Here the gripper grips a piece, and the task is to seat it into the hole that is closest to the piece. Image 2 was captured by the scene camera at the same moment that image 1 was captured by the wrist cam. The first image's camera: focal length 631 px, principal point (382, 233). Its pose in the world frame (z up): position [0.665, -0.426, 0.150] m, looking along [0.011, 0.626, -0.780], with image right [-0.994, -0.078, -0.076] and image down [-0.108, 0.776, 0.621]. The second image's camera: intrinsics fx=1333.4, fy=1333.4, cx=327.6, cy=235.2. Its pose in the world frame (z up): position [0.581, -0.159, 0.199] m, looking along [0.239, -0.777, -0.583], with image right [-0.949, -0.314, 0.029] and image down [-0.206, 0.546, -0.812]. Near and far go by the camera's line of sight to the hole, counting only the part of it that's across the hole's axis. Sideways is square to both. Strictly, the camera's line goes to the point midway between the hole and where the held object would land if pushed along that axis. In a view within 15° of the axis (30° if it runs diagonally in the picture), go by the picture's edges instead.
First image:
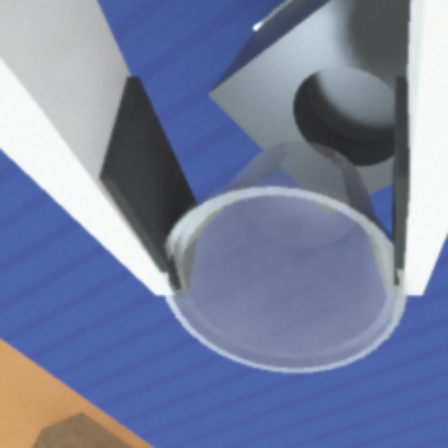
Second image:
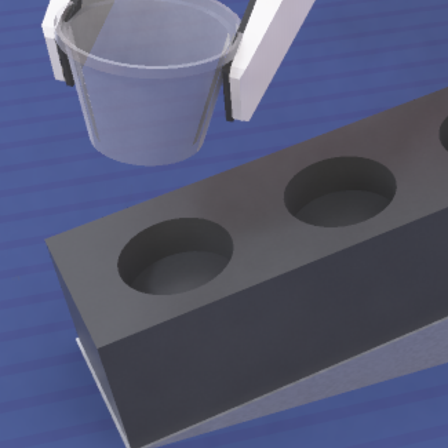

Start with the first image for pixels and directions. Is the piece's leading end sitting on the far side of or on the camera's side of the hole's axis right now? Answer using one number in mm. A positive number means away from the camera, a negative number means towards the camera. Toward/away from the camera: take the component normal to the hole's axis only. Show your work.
The first image: leading end at (303, 198), hole at (349, 119)
The second image: leading end at (147, 135), hole at (175, 255)
Let g be the gap along the axis, d the offset away from the first image's camera, and s the offset to the right in the first image
s ≈ -1.8 mm
In the first image it looks 15.5 mm out along the axis: 0.61 g + 0.79 d + 0.01 s = 15.5
In the second image it looks 24.0 mm out along the axis: 0.78 g - 0.39 d - 0.49 s = 24.0
Solving: g = 28.5 mm, d = -2.3 mm
So: -2.3

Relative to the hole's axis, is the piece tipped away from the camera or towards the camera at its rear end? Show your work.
Leading end at (303, 198)
20 mm back along its center line: (288, 272)
If it were straight, that would be at (264, 284)
The difference has a component of 16.9 px towards the camera
At about 4.03 px/mm, that's 16.9 / 4.03 = 4.2 mm
Its rear end leans asin(4.2 / 20) = 12° that way, so its leading end points away from the camera
So: Towards

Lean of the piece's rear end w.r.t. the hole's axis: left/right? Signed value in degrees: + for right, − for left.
7
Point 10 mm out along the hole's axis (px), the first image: (336, 148)
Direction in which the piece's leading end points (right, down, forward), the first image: [0.01, -0.59, 0.80]
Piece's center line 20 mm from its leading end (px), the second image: (149, 43)
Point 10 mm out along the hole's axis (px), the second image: (165, 218)
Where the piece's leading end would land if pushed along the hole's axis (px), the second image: (176, 245)
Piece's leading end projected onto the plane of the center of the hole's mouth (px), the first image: (345, 107)
